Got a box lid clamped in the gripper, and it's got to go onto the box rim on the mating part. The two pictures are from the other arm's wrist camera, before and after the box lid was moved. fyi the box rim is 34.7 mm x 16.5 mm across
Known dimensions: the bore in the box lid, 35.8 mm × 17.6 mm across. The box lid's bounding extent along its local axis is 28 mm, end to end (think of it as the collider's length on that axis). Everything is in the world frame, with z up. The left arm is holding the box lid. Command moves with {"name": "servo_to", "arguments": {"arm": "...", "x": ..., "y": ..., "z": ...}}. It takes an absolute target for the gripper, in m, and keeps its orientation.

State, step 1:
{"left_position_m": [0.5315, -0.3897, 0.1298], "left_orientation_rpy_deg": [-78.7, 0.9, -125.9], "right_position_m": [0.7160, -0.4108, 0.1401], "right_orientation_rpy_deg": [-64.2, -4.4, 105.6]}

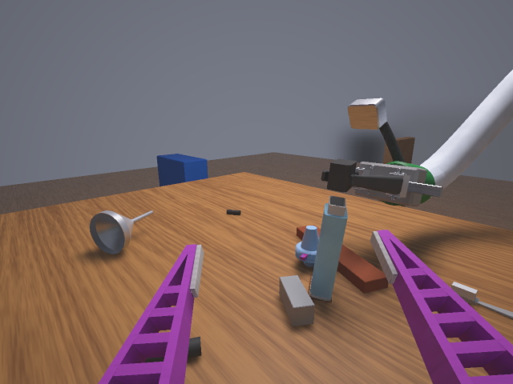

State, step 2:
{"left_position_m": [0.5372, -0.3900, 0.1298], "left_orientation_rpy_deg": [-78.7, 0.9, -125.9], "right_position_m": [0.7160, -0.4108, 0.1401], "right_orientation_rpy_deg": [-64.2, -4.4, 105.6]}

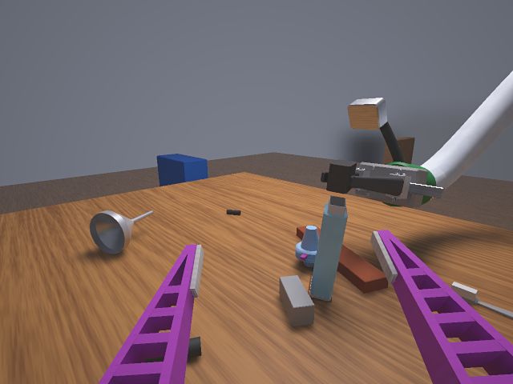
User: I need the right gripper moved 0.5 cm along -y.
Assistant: {"name": "servo_to", "arguments": {"arm": "right", "x": 0.7160, "y": -0.4158, "z": 0.1401}}
